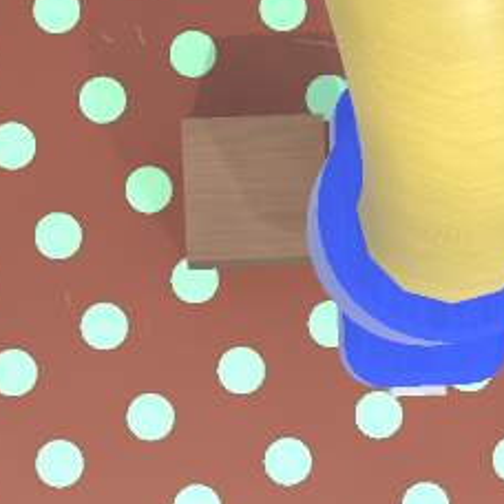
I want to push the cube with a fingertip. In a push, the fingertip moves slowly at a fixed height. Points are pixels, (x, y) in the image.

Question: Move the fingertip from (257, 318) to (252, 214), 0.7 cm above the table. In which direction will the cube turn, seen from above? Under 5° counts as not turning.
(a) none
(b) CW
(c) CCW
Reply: a

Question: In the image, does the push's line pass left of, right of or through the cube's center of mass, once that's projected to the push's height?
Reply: Through it

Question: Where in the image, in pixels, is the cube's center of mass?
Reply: (253, 194)

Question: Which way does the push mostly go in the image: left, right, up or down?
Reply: up
